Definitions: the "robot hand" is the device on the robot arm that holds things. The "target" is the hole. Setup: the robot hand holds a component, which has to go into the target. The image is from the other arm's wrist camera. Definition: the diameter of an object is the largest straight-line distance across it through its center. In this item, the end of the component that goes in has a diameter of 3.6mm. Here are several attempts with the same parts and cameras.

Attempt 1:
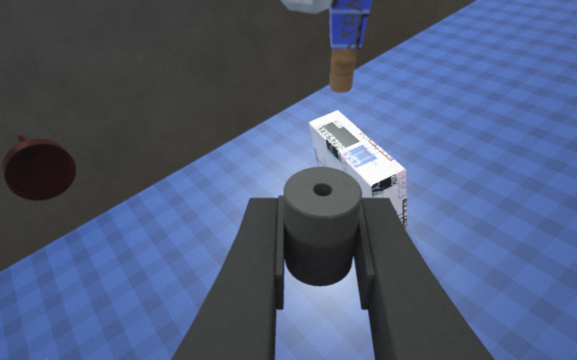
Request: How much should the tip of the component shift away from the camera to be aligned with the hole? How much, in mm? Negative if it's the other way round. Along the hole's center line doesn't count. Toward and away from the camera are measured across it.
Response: 8
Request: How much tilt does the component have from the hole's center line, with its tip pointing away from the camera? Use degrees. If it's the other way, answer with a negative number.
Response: 6.0
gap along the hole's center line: 28 mm

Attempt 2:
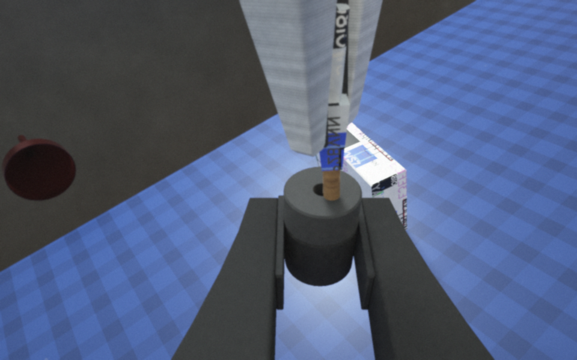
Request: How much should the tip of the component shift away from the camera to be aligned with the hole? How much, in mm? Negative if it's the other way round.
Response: 2
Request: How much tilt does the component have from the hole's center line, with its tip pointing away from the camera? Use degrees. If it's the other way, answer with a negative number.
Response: -6.4
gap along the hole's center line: 0 mm

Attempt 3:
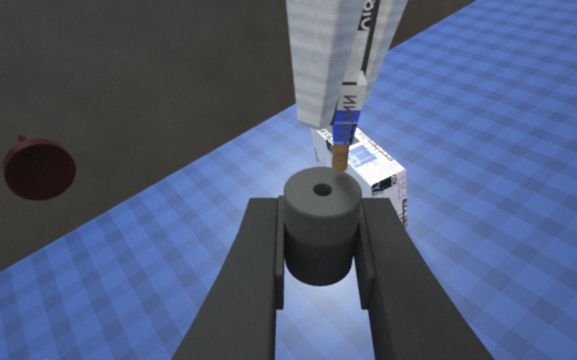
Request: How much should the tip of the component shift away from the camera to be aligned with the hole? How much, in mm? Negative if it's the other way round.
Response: -6
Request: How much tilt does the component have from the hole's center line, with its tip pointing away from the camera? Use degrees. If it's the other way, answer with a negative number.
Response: 0.0
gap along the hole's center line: 2 mm
